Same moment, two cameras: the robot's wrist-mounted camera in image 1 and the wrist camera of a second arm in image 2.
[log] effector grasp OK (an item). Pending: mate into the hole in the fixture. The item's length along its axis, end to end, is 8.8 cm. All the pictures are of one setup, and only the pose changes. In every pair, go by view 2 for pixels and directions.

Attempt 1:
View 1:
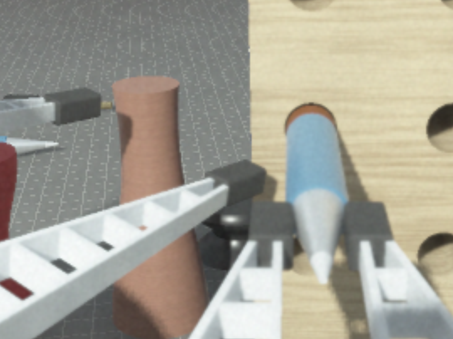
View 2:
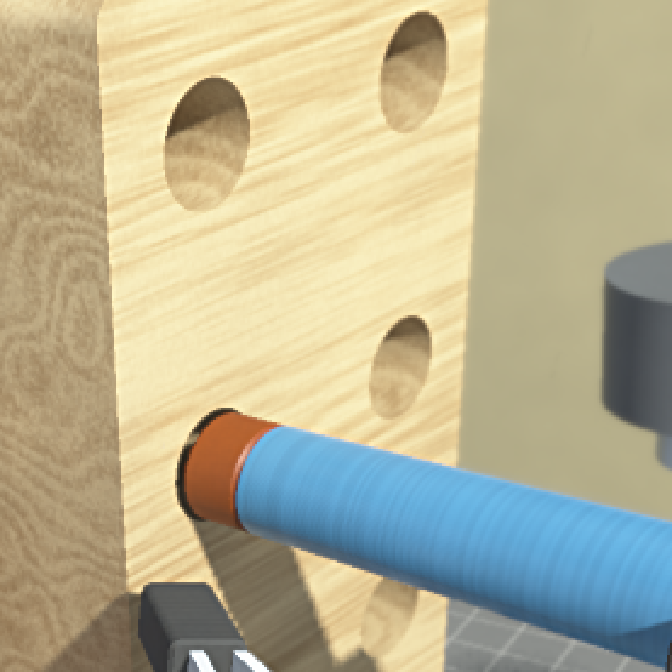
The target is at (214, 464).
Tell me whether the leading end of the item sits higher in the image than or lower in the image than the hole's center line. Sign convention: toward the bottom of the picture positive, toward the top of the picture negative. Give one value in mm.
-0.1

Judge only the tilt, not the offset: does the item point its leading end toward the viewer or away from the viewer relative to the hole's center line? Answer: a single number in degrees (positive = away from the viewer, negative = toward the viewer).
0.2

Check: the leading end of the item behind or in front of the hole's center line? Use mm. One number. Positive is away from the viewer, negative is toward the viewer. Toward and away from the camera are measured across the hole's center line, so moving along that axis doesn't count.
0.0

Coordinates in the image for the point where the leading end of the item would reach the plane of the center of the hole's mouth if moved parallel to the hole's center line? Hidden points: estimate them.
(214, 464)

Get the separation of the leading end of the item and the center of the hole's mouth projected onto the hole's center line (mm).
0.2 mm

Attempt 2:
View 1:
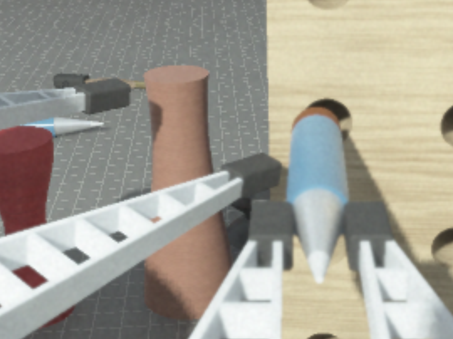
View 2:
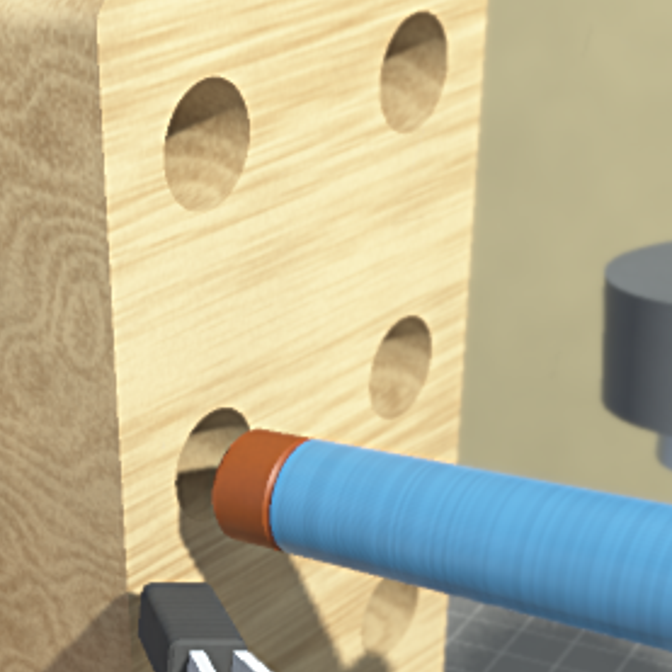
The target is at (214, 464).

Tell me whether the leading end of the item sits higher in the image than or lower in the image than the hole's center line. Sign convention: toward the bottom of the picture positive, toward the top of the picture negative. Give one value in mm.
1.2

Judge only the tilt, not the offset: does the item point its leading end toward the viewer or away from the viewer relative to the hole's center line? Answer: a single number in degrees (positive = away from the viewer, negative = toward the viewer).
-1.1

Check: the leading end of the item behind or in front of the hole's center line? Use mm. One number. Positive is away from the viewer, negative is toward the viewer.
-2.5

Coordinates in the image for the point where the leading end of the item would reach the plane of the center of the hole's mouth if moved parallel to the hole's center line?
(200, 470)

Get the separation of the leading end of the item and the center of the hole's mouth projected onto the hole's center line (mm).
6.5 mm

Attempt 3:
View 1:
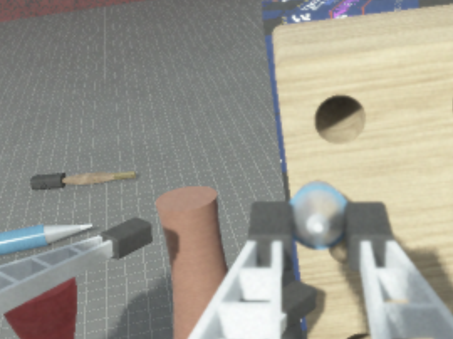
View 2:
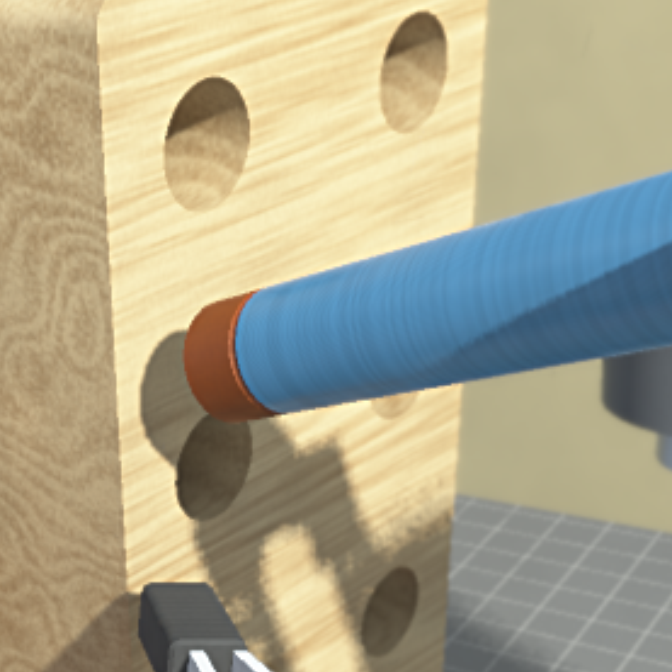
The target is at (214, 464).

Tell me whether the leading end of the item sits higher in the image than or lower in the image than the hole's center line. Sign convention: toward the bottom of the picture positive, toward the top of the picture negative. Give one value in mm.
-11.7

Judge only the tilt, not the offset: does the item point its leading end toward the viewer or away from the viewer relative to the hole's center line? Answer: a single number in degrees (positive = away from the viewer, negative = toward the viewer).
12.0

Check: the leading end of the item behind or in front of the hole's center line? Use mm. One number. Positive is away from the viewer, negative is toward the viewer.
-16.6

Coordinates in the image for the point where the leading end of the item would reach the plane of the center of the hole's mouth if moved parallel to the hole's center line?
(160, 349)

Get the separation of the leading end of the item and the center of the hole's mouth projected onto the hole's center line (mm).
9.2 mm

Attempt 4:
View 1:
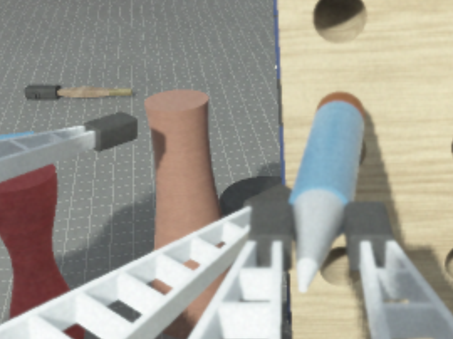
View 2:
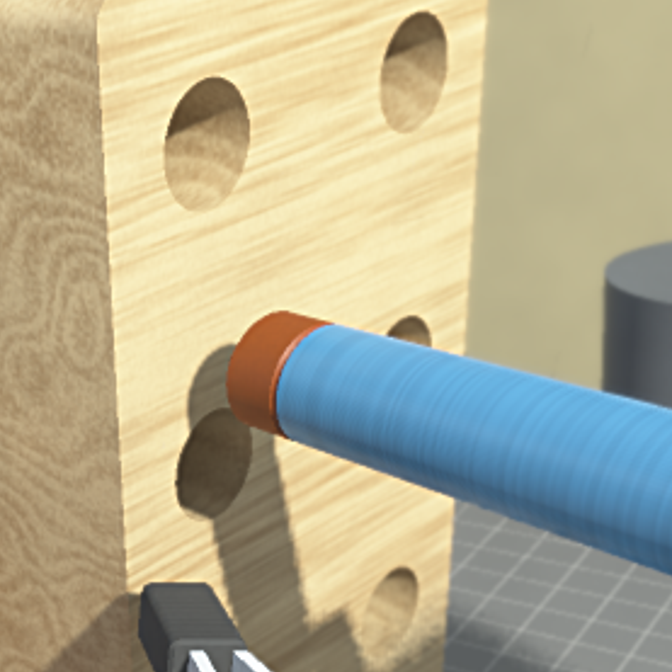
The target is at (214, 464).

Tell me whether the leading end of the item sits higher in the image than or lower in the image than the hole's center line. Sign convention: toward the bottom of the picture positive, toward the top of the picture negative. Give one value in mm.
-12.7

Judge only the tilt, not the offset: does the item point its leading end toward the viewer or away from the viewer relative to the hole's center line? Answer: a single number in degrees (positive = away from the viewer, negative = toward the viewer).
7.0

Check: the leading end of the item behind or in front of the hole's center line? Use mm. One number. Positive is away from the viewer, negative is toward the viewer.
-7.3

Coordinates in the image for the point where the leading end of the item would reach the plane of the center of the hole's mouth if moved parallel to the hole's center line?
(209, 355)

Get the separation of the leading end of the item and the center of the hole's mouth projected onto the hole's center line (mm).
8.0 mm

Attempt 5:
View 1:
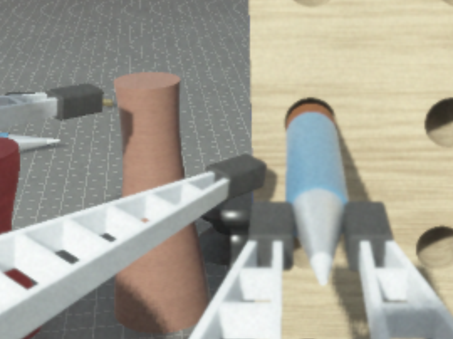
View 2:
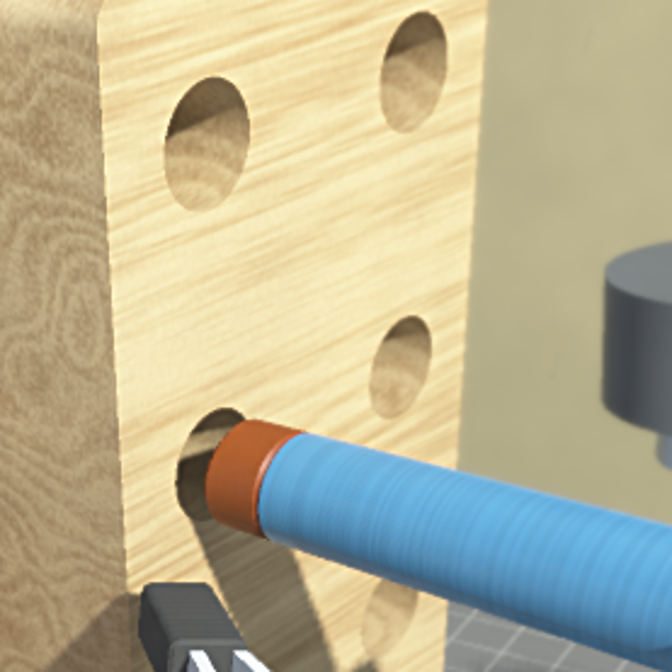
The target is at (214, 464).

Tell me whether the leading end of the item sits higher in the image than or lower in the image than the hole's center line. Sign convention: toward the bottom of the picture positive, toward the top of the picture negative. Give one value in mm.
0.0

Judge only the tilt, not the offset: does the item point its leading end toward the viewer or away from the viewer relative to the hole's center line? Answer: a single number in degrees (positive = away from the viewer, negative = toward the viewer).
0.0

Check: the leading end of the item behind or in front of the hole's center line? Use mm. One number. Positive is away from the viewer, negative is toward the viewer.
0.0

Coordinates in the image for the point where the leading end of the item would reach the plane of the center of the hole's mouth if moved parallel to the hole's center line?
(214, 464)

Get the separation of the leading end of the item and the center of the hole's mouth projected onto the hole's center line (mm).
3.4 mm

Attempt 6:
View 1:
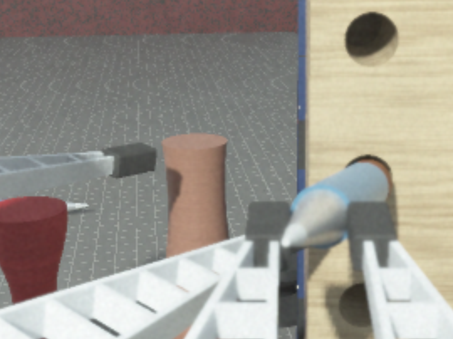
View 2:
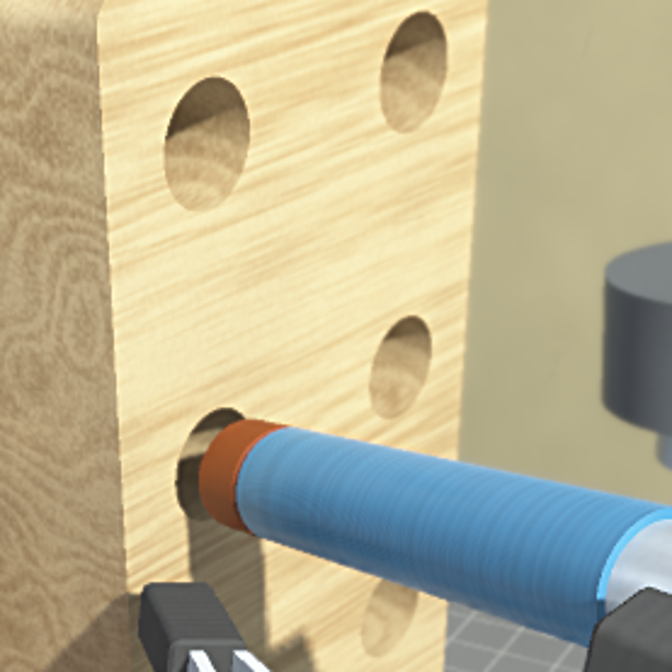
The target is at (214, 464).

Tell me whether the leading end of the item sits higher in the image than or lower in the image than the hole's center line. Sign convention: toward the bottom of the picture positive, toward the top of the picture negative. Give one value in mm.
0.0

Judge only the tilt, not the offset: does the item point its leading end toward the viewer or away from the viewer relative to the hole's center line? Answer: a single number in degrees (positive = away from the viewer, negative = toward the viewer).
18.1

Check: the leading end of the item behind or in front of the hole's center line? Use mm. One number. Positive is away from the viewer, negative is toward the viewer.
0.0

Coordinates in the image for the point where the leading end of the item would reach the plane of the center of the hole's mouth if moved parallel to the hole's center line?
(214, 465)

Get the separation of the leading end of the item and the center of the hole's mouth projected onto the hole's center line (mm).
4.2 mm
